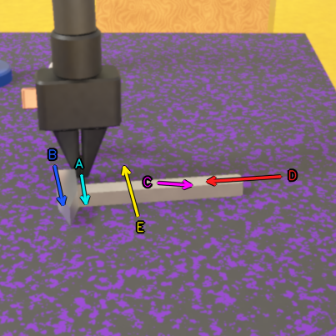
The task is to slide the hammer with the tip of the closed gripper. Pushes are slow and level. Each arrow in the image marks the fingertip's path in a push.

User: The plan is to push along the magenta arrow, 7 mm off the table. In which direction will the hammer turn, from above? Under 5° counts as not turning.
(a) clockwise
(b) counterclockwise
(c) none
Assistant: c
